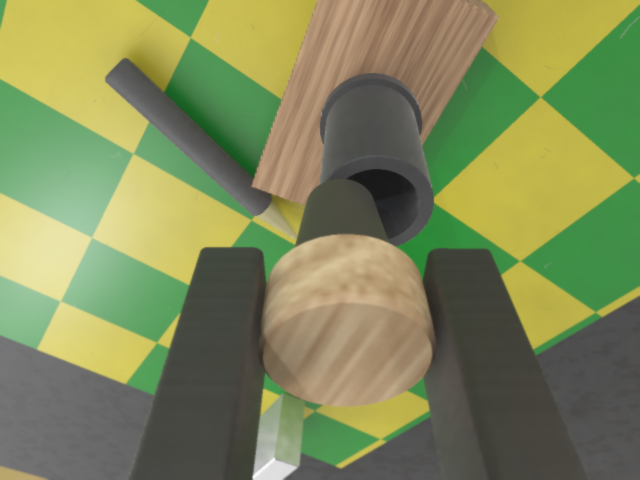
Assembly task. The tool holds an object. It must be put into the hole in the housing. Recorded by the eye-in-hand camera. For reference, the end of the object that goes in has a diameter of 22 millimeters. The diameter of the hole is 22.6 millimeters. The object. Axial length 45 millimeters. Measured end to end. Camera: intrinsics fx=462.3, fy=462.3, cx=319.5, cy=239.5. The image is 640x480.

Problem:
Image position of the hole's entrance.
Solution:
[375, 207]
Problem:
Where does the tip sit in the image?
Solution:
[339, 208]
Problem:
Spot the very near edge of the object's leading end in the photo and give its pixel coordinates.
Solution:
[338, 178]
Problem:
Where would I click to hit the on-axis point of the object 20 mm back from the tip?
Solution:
[342, 262]
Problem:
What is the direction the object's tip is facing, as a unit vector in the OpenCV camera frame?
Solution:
[0.01, -0.63, 0.78]
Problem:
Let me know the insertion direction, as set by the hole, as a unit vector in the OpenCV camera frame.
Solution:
[0.06, -0.63, 0.77]
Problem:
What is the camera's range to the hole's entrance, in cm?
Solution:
12.0 cm
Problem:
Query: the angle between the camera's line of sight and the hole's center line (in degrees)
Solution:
35
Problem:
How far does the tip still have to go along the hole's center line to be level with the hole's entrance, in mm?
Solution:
4.4 mm
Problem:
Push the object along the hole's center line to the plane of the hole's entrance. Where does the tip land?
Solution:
[340, 198]
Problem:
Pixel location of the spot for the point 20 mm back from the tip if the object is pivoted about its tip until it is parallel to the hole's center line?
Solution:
[337, 262]
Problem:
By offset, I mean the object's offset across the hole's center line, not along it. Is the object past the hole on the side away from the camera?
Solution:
No
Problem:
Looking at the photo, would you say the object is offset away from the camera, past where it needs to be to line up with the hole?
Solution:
No
